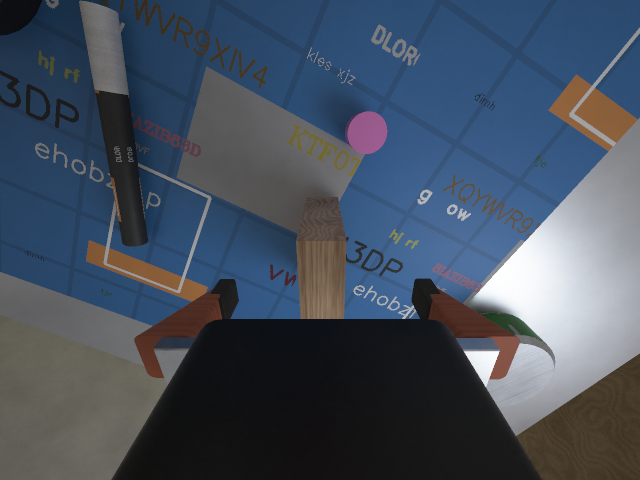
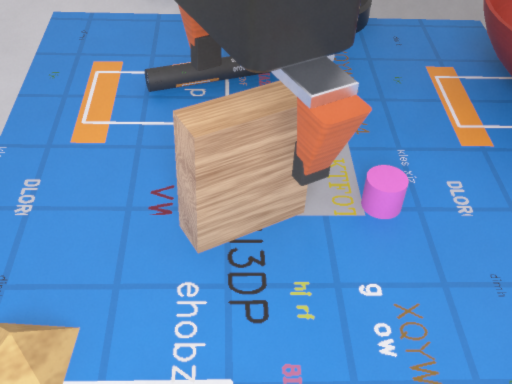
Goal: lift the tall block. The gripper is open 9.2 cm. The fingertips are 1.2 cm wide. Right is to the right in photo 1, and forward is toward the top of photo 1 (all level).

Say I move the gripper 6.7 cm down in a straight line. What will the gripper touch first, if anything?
The tall block
